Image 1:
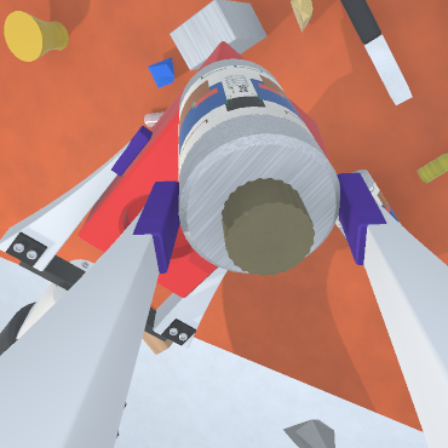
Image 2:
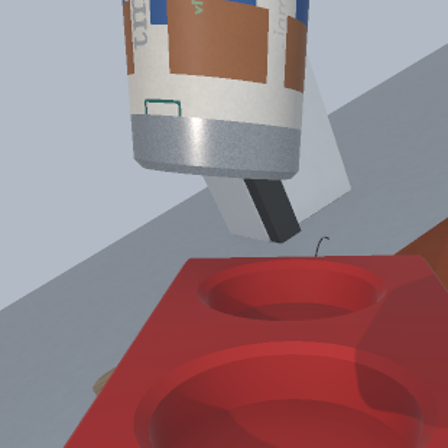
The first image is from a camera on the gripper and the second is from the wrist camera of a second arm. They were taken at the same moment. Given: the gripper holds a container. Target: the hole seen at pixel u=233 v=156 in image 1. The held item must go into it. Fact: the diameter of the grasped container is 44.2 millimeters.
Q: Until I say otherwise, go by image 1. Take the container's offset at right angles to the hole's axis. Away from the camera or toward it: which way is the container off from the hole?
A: toward

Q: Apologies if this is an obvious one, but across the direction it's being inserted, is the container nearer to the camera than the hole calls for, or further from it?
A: nearer

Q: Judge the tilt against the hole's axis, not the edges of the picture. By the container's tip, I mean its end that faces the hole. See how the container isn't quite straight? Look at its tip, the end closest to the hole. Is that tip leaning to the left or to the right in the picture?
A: Left
